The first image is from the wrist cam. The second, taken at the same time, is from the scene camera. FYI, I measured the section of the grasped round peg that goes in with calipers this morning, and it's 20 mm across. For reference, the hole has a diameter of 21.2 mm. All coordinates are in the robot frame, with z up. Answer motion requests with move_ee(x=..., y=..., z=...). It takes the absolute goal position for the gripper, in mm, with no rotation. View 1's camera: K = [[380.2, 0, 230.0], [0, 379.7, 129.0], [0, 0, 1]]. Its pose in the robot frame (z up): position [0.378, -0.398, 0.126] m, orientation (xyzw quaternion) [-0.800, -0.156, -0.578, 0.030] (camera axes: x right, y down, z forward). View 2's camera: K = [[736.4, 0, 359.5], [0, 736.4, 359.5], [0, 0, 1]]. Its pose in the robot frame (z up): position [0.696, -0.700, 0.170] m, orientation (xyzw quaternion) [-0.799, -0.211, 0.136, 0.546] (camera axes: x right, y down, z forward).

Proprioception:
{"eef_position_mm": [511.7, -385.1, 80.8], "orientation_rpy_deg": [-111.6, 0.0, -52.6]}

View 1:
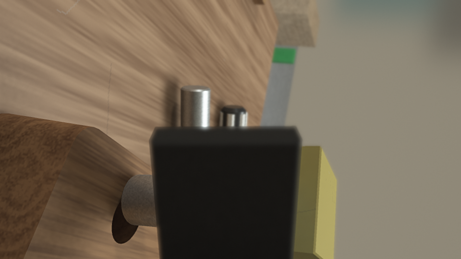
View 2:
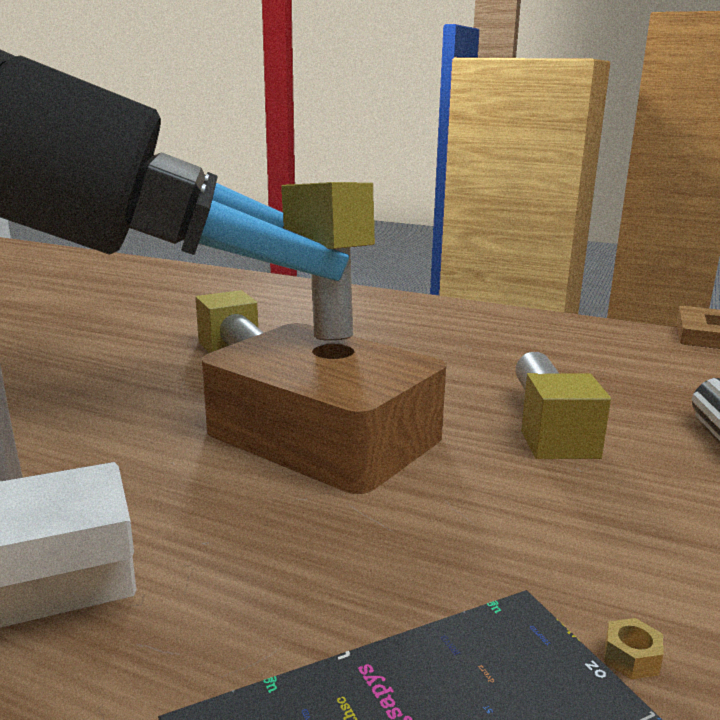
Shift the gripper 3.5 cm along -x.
move_ee(x=476.7, y=-385.1, z=80.8)
